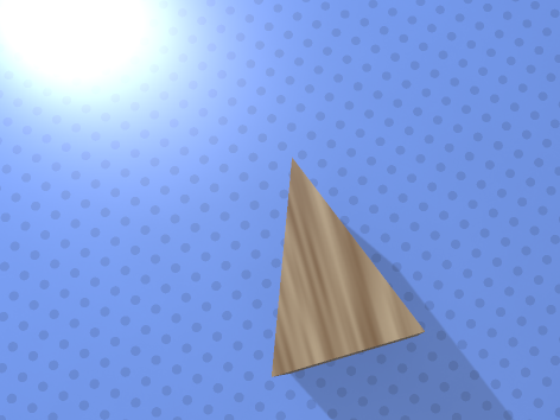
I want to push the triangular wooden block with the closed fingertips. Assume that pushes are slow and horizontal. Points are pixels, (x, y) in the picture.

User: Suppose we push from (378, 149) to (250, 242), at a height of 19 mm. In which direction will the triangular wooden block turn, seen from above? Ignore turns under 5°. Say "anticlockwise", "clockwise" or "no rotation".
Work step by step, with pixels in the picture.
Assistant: In the picture, it goes mostly left.
The center of mass is at (333, 293).
The push's line passes above the center of mass.
Pushing left, above the center of mass, turns it counterclockwise.
Answer: anticlockwise
